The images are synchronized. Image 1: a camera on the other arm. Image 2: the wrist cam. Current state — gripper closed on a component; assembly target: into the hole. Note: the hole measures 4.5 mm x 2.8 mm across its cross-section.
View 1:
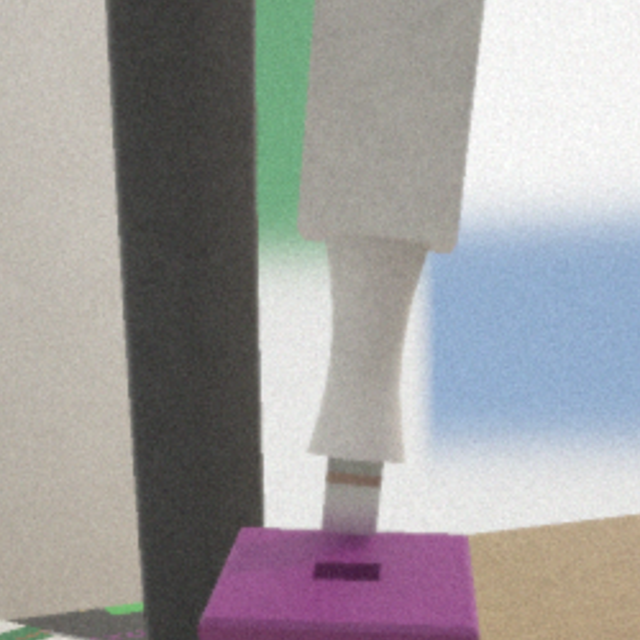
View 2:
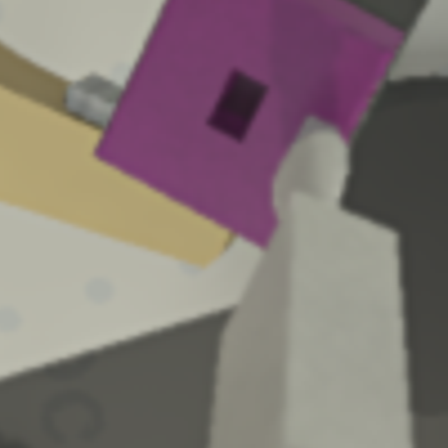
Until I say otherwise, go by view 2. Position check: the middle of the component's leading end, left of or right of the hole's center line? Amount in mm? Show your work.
Tip at (311, 145), hole at (237, 105)
Gap along the axis ≈ 0.5 mm
Pushed straight in, it lands at (312, 143)
Its miss has a component of 75.2 px right
Scale that way ≈ 14.57 px/mm
Offset = 75.2 / 14.57 = 5.2 mm
So: right, 5.2 mm

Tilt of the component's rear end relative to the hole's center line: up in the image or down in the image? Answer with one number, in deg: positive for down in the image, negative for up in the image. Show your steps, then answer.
Tip at (311, 145)
30 mm back along its center line: (304, 382)
If it were straight, that would be at (205, 289)
The difference has a component of 92.0 px down in the image
At about 18.34 px/mm, that's 92.0 / 18.34 = 5.0 mm
Its rear end leans asin(5.0 / 30) = 10° that way, so its tip points up in the image
So: +10

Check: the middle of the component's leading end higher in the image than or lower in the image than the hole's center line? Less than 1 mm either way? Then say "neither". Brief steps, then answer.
Tip at (311, 145), hole at (237, 105)
Gap along the axis ≈ 0.5 mm
Pushed straight in, it lands at (312, 143)
Its miss has a component of 34.2 px down in the image
Scale that way ≈ 14.53 px/mm
Offset = 34.2 / 14.53 = 2.4 mm
So: lower

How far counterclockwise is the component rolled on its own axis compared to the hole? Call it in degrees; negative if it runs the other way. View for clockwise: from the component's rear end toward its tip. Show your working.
Across its tip, its midline runs from (295, 138) to (326, 152)
Matched to the hole, that would run from (296, 138) to (326, 152)
So it's rolled about 1° counterclockwise
So: +1

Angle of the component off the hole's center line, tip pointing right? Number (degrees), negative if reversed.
-10

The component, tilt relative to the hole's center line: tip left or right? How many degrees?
left, 10°

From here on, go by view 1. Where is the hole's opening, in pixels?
(346, 571)

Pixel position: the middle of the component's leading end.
(349, 531)

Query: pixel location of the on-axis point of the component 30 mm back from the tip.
(393, 70)

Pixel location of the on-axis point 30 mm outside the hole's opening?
(349, 52)

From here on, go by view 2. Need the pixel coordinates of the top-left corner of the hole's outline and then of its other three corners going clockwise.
(233, 67), (269, 87), (241, 143), (205, 124)

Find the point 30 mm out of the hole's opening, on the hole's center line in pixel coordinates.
(108, 235)

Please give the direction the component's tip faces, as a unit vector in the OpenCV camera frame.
[0.02, -0.49, 0.87]

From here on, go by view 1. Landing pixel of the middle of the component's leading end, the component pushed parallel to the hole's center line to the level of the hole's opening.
(348, 538)

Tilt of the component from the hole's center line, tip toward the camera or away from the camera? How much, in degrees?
toward, 13°
